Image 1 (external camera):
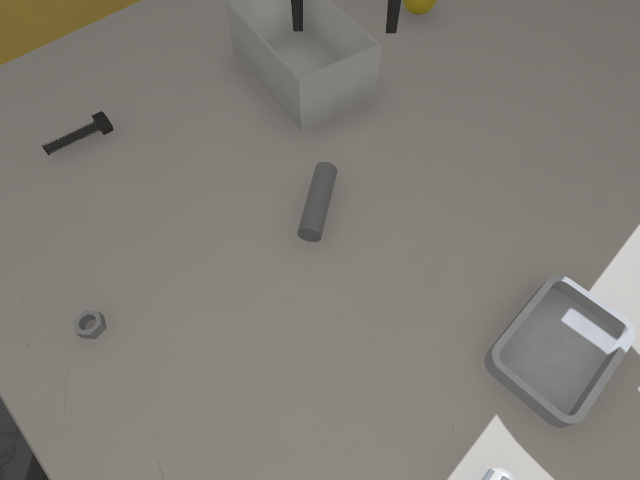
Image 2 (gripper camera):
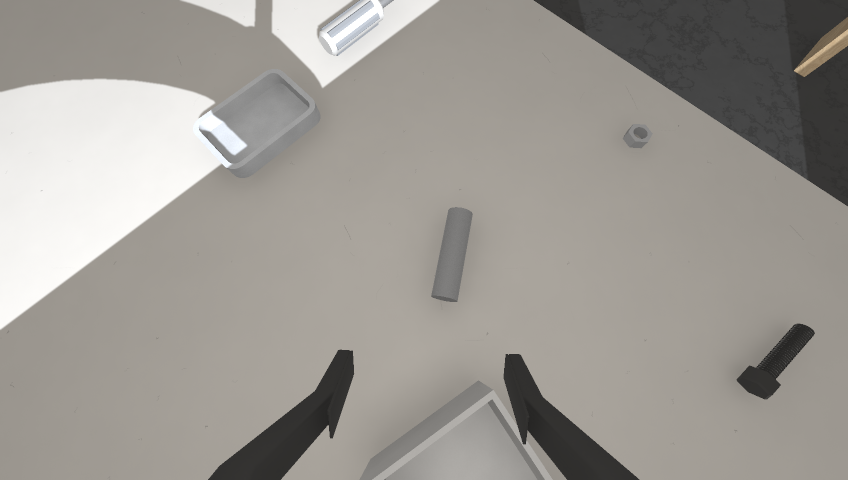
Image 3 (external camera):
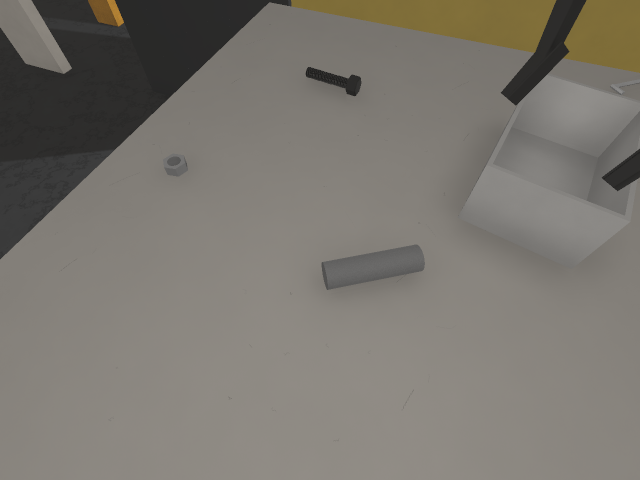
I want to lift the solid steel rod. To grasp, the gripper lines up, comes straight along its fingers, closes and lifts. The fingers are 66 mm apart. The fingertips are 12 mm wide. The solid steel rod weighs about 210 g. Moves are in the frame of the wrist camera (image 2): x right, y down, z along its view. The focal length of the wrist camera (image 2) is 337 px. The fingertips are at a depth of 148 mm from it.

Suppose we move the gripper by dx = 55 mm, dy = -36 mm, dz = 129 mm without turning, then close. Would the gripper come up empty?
Yes.

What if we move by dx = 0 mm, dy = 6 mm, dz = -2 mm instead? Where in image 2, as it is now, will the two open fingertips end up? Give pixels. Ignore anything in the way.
(352, 377) and (505, 381)
